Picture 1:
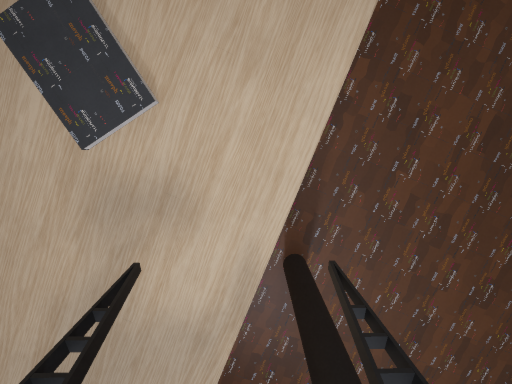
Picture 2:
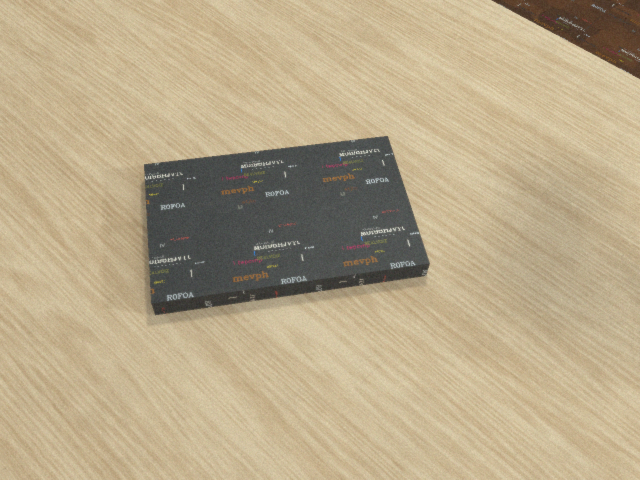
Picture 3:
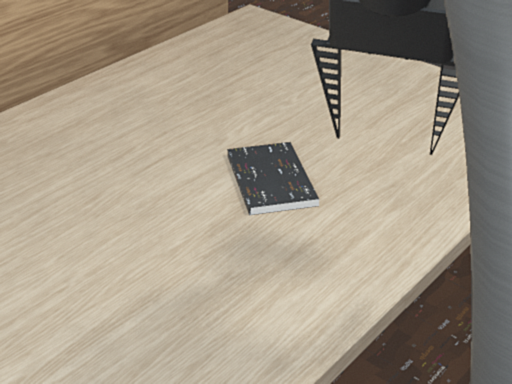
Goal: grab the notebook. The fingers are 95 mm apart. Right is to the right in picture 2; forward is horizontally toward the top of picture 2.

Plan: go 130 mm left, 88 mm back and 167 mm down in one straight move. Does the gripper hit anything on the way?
Yes.
